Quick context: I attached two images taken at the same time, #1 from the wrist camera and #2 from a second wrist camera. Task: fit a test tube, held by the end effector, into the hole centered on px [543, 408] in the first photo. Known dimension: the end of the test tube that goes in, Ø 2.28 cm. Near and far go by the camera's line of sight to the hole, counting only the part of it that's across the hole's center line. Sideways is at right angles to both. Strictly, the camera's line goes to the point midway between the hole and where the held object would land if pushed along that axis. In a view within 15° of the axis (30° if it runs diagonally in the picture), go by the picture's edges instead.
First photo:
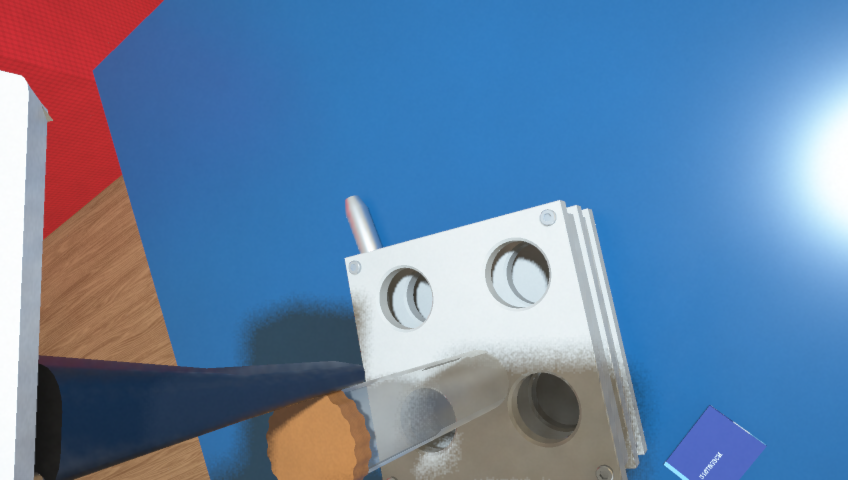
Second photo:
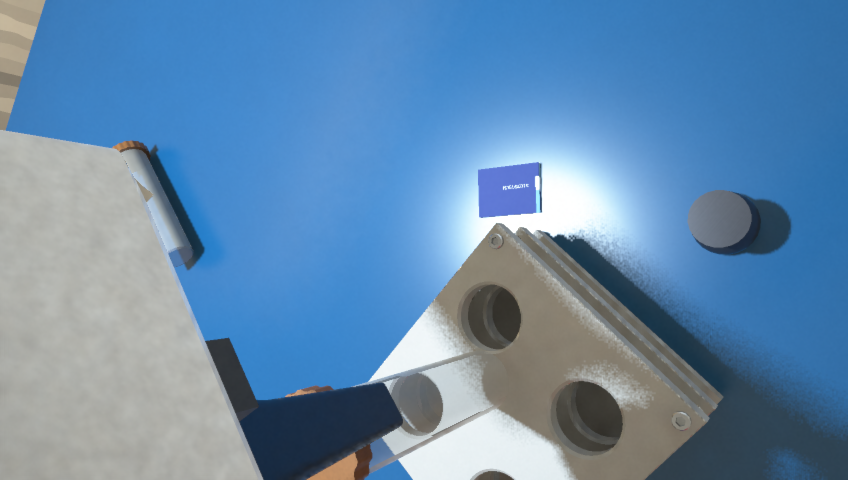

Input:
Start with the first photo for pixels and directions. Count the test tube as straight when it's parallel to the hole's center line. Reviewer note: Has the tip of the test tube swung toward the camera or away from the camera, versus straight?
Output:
The tip has swung 2° toward the camera.
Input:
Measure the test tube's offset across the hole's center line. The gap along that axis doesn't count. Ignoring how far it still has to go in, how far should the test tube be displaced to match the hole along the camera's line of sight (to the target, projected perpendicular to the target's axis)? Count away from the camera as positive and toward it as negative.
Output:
-12 mm
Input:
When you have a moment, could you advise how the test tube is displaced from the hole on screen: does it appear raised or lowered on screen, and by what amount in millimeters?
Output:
Raised, 20 mm
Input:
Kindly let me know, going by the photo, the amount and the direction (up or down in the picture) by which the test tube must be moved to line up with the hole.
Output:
Down, 20 mm
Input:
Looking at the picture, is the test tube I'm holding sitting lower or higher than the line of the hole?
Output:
higher
